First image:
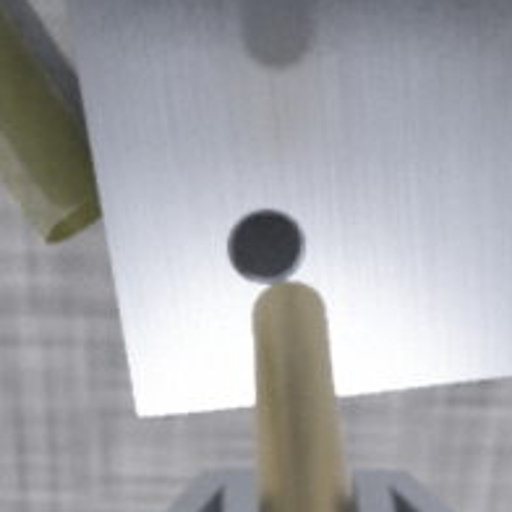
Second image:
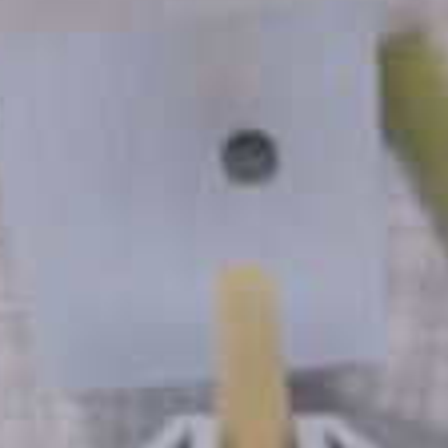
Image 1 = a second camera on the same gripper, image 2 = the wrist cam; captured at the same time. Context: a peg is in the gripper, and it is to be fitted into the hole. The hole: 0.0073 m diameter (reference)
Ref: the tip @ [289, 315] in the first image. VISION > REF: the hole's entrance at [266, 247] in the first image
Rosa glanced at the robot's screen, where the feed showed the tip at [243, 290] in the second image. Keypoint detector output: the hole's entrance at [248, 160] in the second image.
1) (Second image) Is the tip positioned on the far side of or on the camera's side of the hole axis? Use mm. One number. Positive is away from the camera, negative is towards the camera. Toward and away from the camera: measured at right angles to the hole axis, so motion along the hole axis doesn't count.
3.6

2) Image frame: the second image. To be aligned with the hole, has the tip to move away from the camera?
No

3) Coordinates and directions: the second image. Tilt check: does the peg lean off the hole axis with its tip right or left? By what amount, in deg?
0°

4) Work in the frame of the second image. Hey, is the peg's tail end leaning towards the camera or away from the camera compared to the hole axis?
Towards
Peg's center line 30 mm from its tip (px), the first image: [302, 497]
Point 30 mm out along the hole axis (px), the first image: [269, 368]
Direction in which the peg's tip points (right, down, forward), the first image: [0.00, -0.57, 0.82]
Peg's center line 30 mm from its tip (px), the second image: [254, 437]
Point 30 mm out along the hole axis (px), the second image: [261, 271]
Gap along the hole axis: 27.2 mm
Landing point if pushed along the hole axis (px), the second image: [234, 188]
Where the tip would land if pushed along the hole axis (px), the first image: [283, 212]

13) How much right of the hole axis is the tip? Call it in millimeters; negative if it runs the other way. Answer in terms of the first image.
1.9

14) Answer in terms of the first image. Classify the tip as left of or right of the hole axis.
Right

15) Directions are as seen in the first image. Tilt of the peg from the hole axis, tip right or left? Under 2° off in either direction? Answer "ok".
ok

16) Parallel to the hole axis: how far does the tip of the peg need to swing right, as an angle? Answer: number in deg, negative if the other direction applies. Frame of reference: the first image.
1
